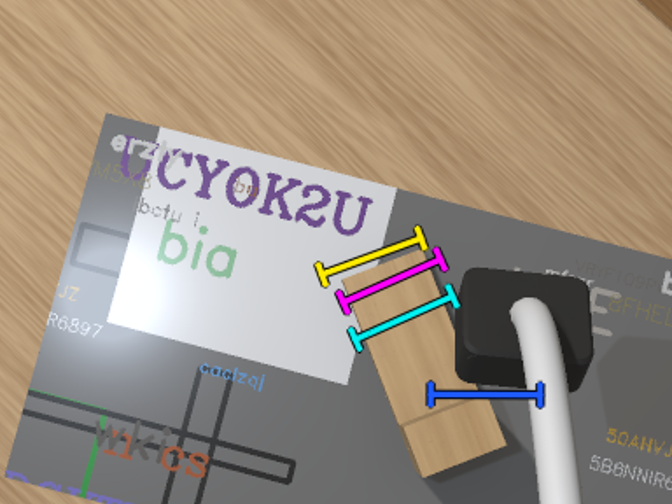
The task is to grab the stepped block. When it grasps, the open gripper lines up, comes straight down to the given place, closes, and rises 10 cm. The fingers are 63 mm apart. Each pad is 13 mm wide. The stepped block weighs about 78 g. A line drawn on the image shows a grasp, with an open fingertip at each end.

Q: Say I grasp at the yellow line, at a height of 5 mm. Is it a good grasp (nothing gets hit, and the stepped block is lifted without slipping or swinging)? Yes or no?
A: No
